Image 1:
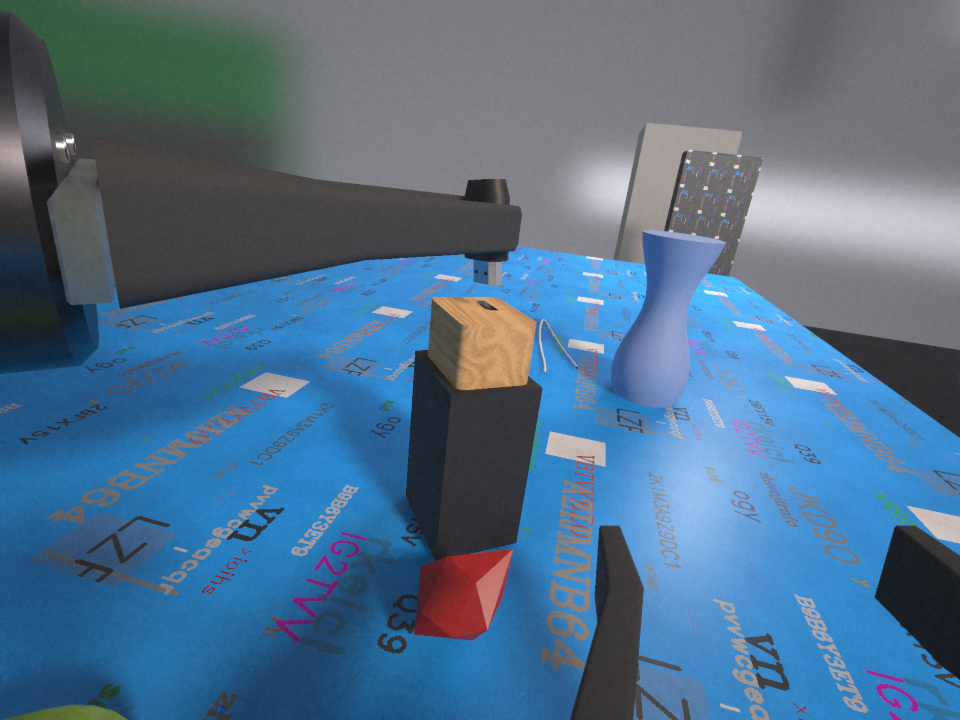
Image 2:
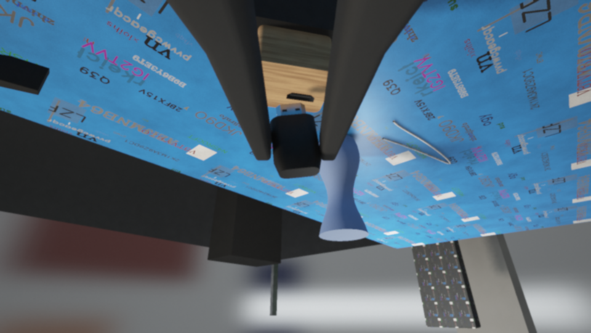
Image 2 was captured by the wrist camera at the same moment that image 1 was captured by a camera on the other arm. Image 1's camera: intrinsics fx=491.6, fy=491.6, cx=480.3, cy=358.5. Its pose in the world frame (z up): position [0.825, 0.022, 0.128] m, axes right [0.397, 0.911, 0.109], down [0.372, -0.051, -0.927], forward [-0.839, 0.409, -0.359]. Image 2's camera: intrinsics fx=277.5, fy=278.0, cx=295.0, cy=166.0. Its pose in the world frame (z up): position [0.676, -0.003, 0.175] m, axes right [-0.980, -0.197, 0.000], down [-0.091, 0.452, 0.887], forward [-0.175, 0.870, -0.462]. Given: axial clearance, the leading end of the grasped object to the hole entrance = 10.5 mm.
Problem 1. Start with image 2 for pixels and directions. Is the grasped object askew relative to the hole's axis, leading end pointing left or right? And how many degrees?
left, 7 degrees

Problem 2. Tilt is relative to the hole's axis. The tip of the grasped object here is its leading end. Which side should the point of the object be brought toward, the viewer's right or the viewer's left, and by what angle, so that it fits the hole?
The viewer's right, 7°

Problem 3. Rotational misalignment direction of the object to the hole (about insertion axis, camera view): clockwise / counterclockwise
counterclockwise

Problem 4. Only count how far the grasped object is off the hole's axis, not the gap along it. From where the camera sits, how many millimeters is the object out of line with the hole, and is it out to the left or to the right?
5.3 mm, to the left

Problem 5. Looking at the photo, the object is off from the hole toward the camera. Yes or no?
Yes

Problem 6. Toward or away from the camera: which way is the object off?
Toward the camera

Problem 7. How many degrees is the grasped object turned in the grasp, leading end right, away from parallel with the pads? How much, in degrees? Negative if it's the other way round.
-6
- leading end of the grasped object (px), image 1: [485, 283]
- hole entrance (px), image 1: [486, 305]
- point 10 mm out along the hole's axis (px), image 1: [488, 280]
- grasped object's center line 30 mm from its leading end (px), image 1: [486, 200]
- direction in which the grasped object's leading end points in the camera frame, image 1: [-0.01, 0.95, 0.30]
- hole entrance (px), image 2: [300, 97]
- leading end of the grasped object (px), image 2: [290, 106]
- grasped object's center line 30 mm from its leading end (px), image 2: [297, 158]
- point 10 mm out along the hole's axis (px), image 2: [300, 112]
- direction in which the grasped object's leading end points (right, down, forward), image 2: [-0.11, -0.86, 0.50]
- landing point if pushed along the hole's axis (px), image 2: [290, 89]
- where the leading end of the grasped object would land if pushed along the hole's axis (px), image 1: [482, 309]
